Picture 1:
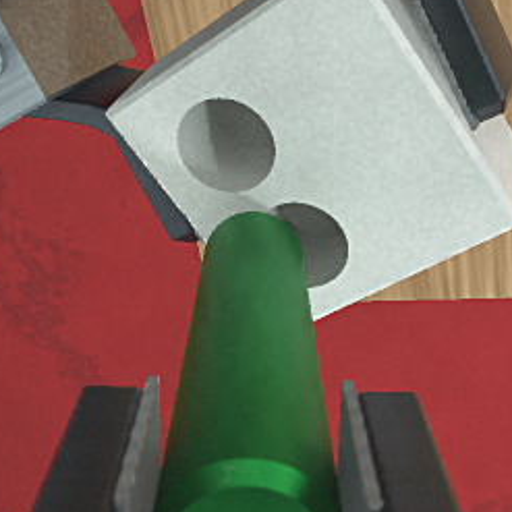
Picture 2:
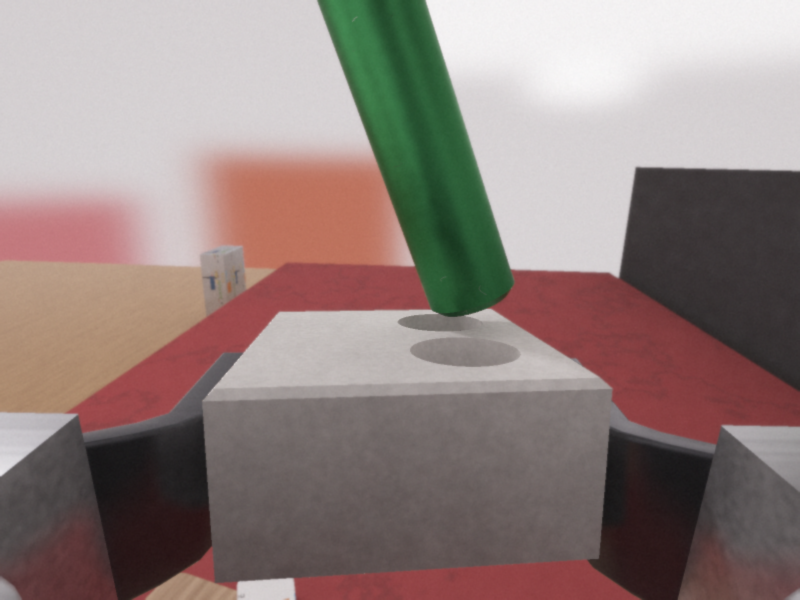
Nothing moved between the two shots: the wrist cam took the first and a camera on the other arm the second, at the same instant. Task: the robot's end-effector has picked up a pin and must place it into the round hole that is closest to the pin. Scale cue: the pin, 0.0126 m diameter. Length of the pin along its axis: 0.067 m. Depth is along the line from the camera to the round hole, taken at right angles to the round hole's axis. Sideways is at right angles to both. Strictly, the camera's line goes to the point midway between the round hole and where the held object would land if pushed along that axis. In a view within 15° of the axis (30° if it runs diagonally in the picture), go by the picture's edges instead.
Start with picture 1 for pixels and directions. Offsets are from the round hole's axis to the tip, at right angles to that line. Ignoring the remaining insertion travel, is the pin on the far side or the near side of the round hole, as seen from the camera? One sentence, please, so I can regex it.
It is on the far side.
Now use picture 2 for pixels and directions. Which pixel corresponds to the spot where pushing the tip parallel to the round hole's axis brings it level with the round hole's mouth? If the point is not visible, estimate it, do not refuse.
(473,325)
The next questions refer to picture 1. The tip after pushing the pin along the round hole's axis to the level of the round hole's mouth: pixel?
(260,243)
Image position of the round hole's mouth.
(300,246)
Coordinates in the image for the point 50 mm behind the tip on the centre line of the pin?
(249,433)
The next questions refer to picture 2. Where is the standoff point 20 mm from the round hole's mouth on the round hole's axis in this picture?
(442,185)
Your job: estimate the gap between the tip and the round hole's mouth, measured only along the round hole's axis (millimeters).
4 mm
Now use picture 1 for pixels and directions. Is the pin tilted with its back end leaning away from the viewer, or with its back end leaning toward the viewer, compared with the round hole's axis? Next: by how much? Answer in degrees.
Toward, 20°
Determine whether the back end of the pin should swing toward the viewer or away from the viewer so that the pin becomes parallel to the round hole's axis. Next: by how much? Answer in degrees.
Away, 20°
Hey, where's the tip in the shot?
(253,256)
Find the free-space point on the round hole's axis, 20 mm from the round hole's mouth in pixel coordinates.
(260,335)
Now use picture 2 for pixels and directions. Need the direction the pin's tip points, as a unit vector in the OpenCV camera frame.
[0.35, 0.90, 0.25]
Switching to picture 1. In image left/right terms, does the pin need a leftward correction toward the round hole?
No
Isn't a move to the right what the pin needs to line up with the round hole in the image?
Yes
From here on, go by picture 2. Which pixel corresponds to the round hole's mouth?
(439,321)
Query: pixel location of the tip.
(474,301)
